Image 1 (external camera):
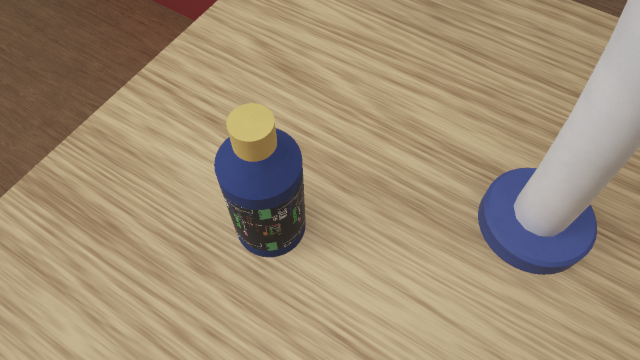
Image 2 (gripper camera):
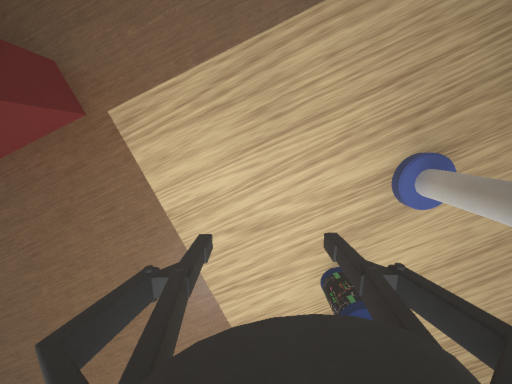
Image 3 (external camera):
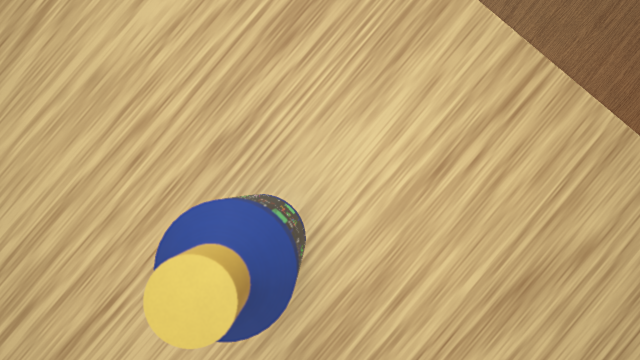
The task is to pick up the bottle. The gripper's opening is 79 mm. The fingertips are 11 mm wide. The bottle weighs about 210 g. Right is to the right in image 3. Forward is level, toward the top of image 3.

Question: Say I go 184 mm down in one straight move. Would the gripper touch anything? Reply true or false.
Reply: false
